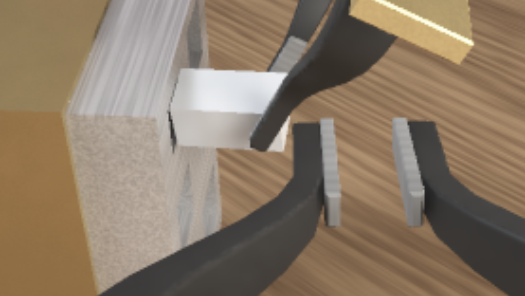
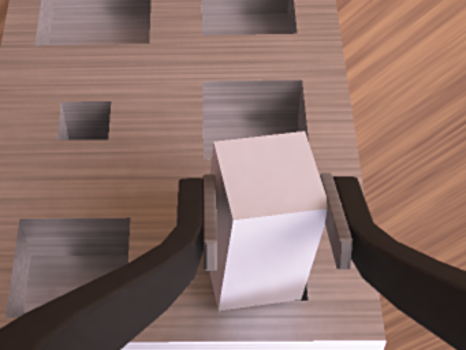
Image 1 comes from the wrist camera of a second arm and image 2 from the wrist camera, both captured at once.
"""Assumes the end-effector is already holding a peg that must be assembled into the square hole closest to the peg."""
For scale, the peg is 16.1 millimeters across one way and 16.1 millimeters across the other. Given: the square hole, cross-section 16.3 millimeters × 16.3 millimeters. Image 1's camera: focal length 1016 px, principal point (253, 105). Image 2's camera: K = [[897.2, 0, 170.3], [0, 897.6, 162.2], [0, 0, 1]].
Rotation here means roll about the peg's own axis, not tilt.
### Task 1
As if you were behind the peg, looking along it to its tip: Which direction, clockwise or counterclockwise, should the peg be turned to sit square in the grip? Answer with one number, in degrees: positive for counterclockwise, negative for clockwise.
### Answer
-10.4
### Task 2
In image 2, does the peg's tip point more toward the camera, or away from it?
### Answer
Away
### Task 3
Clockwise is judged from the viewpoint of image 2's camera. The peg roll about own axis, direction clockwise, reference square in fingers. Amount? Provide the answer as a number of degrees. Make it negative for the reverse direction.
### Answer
-10.4
